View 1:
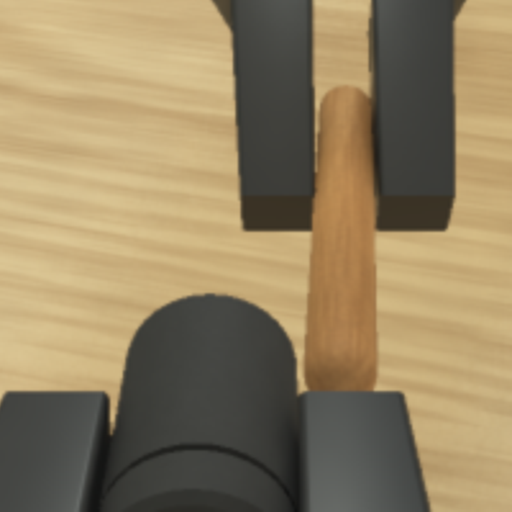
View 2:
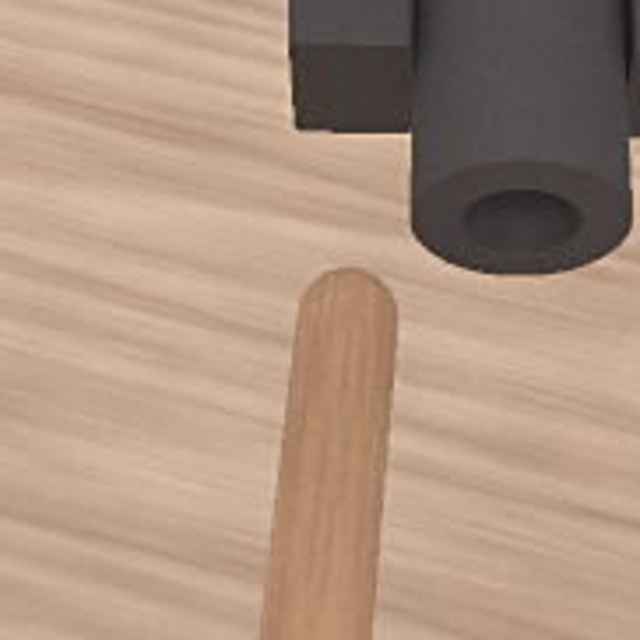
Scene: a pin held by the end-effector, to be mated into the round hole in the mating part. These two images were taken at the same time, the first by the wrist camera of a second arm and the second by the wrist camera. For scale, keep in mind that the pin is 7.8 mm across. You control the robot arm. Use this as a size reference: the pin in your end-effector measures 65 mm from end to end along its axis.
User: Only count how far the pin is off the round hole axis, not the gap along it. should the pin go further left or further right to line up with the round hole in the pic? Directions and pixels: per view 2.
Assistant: further right

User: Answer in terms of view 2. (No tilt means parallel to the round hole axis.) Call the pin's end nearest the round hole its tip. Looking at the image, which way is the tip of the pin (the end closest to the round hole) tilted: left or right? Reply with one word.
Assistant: right

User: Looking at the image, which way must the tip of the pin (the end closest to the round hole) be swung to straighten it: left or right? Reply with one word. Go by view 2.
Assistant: left

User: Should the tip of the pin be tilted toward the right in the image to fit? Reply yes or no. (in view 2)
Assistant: no

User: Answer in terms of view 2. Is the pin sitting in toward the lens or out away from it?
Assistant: out

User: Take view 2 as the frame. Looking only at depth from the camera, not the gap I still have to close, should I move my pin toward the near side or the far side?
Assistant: Toward the near side.
